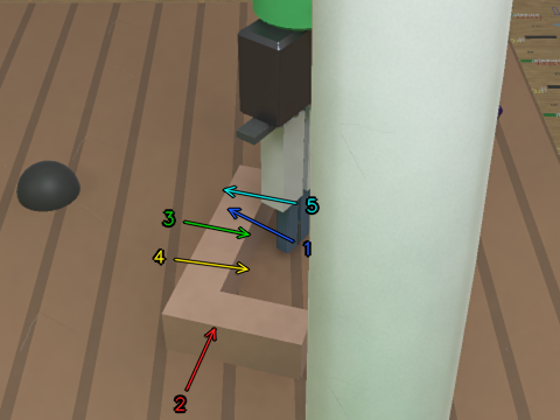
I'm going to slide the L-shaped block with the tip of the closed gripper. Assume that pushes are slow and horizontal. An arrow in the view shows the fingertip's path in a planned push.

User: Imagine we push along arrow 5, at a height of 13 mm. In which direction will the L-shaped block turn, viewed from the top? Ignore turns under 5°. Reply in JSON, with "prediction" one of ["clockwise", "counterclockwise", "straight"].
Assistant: {"prediction": "counterclockwise"}
